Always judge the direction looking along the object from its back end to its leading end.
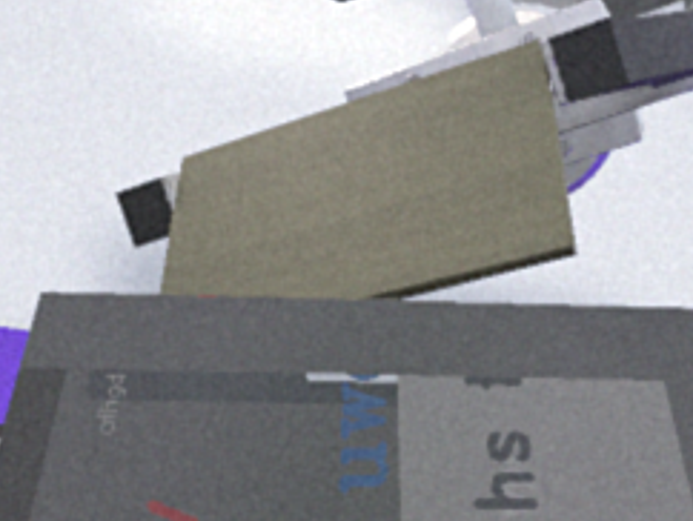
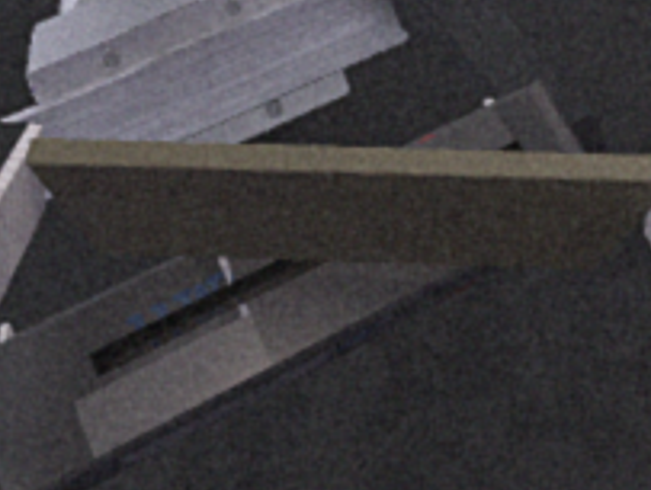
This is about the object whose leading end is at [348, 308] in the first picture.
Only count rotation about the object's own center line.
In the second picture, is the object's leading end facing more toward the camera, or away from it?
Away
